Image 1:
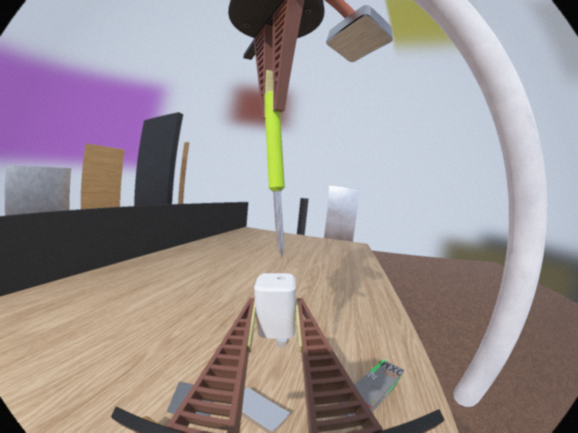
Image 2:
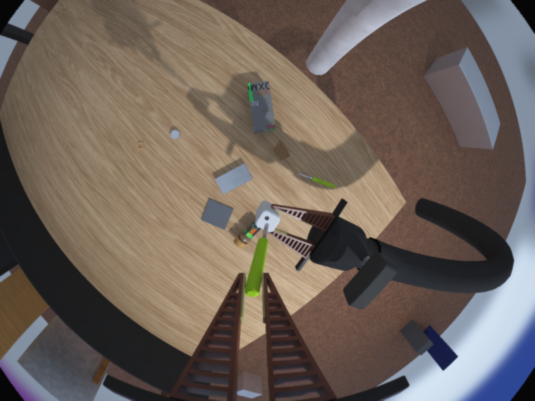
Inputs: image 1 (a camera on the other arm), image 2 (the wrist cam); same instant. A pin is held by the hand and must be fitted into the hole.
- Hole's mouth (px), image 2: (266, 218)
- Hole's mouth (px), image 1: (281, 278)
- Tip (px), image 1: (281, 258)
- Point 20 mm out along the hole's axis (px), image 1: (280, 242)
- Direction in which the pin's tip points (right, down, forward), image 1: [0.06, 1.00, 0.00]
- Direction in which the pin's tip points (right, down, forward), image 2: [0.09, -0.31, 0.95]
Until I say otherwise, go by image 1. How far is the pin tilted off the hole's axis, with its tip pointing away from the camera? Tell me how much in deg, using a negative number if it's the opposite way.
-7
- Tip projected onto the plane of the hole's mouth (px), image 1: (281, 278)
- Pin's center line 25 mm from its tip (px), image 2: (264, 234)
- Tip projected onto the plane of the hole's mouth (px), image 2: (266, 218)
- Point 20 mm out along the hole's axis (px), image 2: (267, 226)
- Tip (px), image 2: (267, 222)
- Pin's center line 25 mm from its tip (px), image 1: (278, 210)
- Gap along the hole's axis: 11.4 mm
